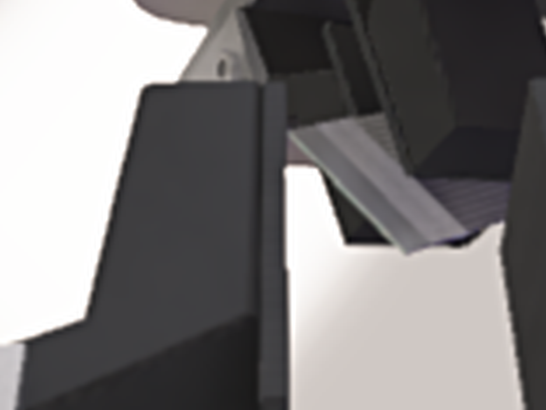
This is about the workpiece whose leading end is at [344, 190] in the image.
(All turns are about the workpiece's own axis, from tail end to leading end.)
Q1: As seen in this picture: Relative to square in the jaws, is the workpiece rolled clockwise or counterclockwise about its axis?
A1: counterclockwise

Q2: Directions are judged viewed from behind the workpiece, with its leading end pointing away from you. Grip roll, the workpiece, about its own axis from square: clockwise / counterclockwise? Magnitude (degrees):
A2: 18° clockwise

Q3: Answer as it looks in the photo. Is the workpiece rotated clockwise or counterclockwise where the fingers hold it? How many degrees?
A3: 18° counterclockwise

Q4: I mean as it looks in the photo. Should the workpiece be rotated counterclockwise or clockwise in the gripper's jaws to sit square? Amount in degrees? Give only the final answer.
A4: 18° clockwise
